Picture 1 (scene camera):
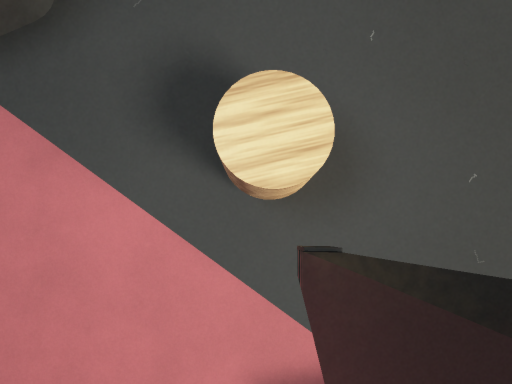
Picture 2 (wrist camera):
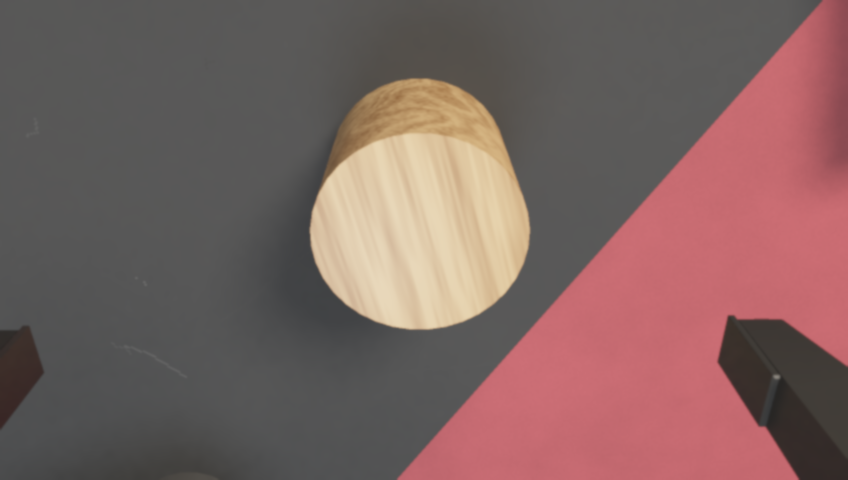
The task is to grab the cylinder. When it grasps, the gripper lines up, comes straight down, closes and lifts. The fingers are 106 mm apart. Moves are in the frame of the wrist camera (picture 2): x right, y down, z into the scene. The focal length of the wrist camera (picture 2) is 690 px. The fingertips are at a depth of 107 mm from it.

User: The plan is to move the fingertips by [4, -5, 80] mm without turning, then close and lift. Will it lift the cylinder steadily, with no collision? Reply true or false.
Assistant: false
